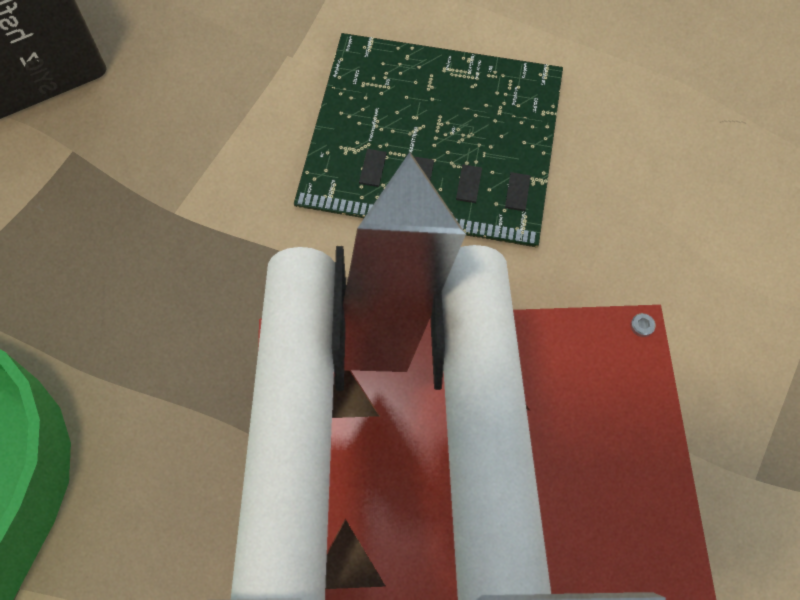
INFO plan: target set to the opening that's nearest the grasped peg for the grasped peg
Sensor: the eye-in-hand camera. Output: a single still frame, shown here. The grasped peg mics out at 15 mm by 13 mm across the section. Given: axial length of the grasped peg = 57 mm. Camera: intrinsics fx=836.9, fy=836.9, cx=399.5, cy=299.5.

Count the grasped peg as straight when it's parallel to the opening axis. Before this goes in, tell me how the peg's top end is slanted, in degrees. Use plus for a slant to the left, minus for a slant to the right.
-7°
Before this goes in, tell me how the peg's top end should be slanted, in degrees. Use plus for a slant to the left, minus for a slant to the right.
+7°
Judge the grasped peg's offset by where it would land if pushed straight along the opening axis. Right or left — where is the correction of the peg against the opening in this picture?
Left
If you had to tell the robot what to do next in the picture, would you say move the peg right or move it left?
I'd say move it left.
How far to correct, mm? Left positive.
7 mm
